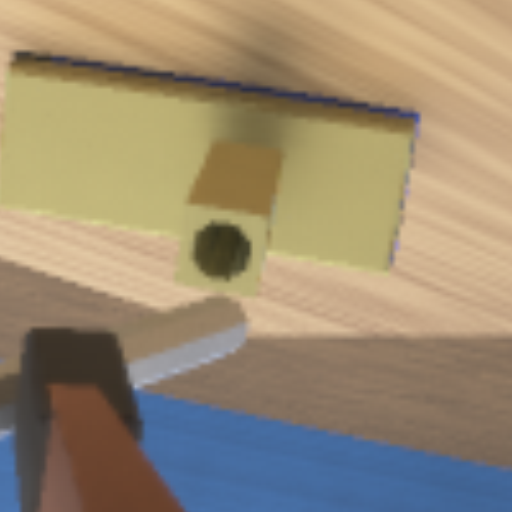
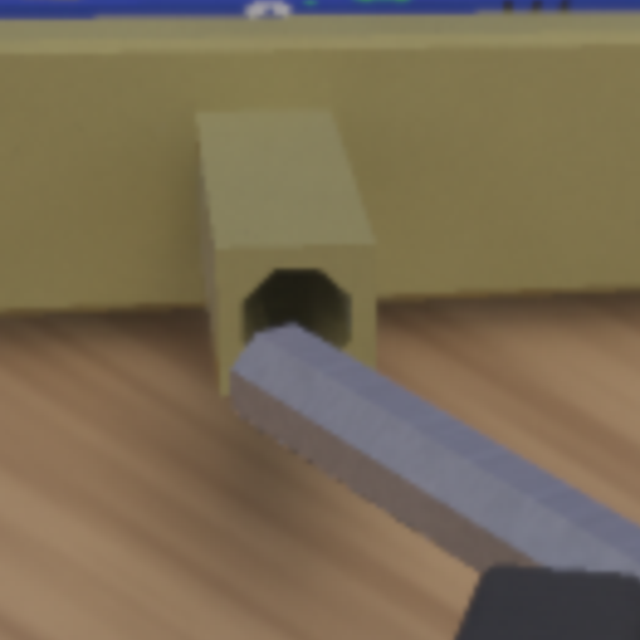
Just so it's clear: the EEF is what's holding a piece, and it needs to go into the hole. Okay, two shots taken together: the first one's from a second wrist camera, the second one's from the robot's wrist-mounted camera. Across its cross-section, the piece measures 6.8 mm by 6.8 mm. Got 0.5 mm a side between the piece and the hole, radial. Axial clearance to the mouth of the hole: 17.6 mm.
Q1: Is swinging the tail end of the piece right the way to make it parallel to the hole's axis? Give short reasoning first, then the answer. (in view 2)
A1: Tip at [273, 375]
30 mm back along its center line: [567, 556]
If it were straight, that would be at [312, 582]
The difference has a component of 258.5 px right
At about 18.45 px/mm, that's 258.5 / 18.45 = 14.0 mm
Its tail end leans asin(14.0 / 30) = 28° that way, so its tip points left
=> No
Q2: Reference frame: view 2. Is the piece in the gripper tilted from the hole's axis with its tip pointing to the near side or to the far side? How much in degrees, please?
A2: 8° to the near side
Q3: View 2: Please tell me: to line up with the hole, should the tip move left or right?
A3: Right
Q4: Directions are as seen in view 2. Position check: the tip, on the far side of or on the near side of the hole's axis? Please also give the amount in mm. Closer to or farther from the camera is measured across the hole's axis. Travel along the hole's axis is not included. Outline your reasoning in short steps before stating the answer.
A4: View 2: tip at [273, 375], hole at [297, 320]
View 1: tip at [225, 323], hole at [221, 251]
Let g be the gap along the axis, d the offset away from view 2's camera, and s the offset to the right in view 2
s ≈ -2.3 mm
In view 2 it looks 3.1 mm out along the axis: 0.35 g + 0.94 d + 0.02 s = 3.1
In view 1 it looks 8.0 mm out along the axis: 0.33 g - 0.9 d + 0.3 s = 8.0
Solving: g = 17.6 mm, d = -3.2 mm
=> 3.2 mm to the near side
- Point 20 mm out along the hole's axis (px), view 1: [203, 304]
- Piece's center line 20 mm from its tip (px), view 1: [123, 358]
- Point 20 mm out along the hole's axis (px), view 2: [321, 428]
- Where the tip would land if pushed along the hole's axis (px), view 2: [256, 284]
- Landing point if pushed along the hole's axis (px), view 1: [238, 275]
